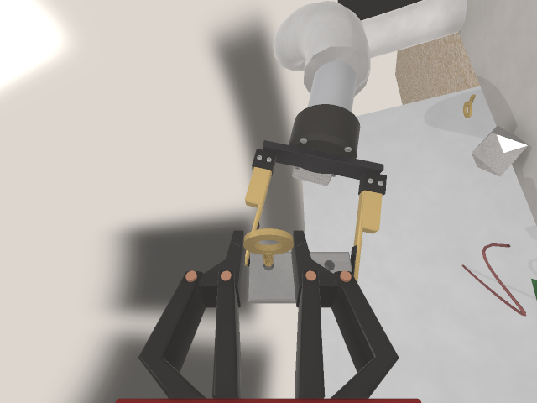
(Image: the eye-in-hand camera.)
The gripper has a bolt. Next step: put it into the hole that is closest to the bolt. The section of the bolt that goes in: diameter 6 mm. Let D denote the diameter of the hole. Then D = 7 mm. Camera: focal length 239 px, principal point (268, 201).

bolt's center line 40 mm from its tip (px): (268, 234)
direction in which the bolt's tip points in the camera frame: [0.00, 0.56, 0.83]

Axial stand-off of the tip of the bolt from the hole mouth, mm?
Unclear when looking along the axis: roughly 5 to 22 mm. A side view would settle it.
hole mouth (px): (268, 265)
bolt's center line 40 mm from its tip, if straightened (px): (268, 243)
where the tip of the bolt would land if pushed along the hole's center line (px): (268, 265)
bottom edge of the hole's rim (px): (268, 270)

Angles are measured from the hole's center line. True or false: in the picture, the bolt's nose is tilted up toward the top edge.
False

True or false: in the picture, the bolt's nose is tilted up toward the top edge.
False
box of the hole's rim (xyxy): [263, 260, 273, 270]
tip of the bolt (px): (268, 262)
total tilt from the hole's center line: 6°
